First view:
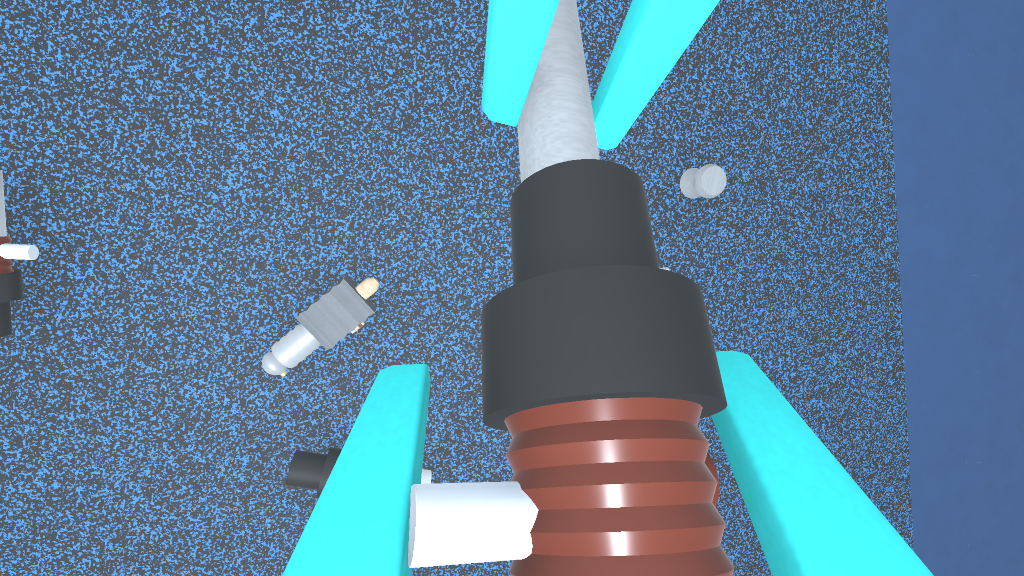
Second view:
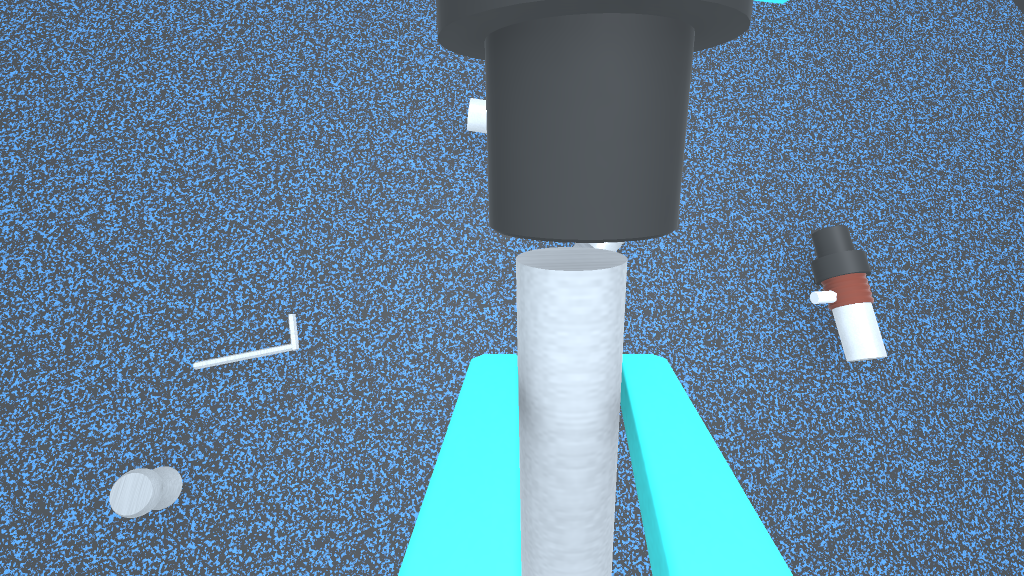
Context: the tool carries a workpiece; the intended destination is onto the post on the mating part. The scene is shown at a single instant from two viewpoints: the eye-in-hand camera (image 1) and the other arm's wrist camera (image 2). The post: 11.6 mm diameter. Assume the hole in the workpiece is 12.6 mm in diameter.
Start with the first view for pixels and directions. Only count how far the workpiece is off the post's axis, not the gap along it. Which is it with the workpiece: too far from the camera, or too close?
Too close to the camera, 4 mm.

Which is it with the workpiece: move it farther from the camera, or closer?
Move it farther from the camera, 4 mm.

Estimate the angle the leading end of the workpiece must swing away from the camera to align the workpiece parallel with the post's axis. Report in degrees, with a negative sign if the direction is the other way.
-0.5

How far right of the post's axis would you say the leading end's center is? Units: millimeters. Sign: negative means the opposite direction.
2

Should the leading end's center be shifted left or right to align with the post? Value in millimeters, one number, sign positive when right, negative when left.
-2

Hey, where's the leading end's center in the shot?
(576, 201)

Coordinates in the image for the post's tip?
(562, 193)

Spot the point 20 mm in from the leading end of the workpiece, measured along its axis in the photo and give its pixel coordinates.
(592, 347)

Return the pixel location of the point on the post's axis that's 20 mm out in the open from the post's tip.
(576, 326)

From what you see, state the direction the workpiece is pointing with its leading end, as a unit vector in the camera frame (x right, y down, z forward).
[-0.04, -0.91, 0.41]

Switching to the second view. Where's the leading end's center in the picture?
(580, 226)

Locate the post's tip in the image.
(570, 257)

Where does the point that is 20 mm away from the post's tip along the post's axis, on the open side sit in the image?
(574, 49)

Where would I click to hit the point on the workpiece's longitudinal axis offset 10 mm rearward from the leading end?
(584, 114)

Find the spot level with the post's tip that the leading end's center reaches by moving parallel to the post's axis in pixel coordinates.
(579, 266)

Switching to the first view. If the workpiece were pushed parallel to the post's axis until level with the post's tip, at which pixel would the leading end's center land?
(573, 176)

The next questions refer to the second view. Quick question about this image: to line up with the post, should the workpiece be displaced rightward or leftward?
It should be displaced leftward.

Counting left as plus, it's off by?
-1 mm
